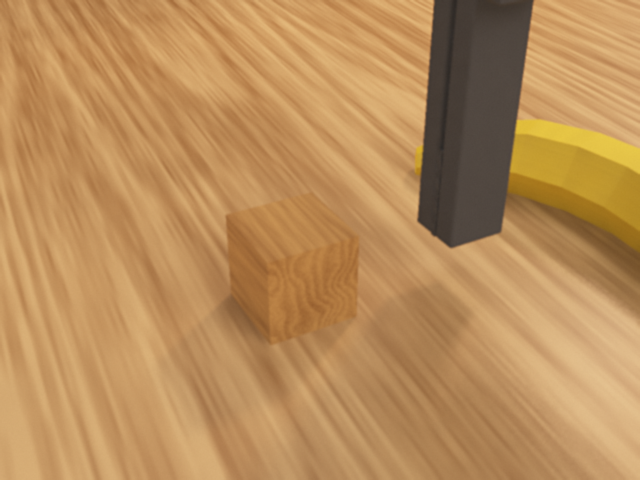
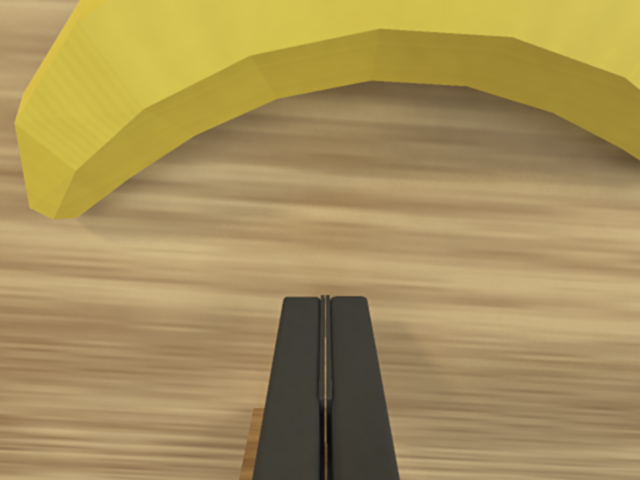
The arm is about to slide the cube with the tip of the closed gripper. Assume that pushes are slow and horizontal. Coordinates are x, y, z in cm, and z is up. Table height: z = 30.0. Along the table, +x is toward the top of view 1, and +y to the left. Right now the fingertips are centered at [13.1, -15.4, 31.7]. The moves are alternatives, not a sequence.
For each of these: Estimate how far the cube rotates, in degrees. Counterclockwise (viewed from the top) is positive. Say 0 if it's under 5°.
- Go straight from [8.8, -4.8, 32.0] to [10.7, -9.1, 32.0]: 0
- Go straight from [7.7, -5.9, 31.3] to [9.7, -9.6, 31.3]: 10
